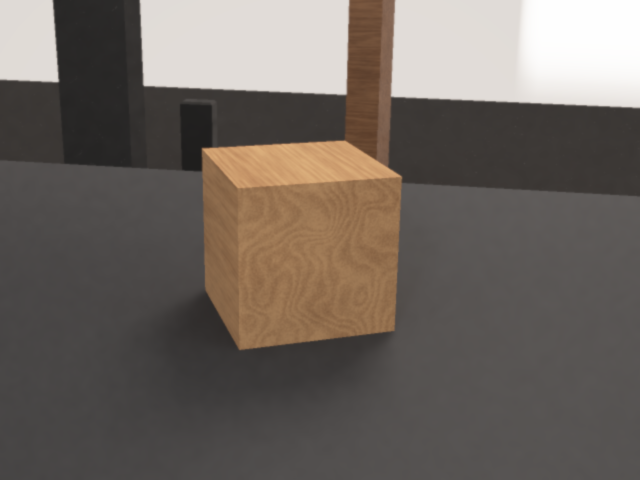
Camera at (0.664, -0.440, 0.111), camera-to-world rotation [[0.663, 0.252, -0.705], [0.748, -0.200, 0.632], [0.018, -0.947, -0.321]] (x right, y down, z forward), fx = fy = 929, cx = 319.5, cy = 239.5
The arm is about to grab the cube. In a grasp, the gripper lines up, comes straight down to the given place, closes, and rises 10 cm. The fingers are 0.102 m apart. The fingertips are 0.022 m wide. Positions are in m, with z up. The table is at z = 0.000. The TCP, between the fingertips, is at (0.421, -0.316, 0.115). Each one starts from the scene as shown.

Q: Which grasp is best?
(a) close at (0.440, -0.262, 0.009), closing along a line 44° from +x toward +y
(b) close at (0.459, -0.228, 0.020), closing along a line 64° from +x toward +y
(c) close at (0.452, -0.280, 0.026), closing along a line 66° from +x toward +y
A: (c)
